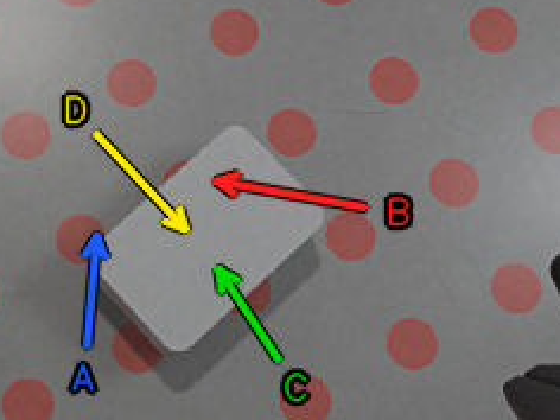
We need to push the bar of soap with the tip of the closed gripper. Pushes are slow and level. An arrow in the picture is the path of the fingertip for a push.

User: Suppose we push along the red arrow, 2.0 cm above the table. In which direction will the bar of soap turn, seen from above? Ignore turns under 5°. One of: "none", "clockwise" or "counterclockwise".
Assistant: counterclockwise
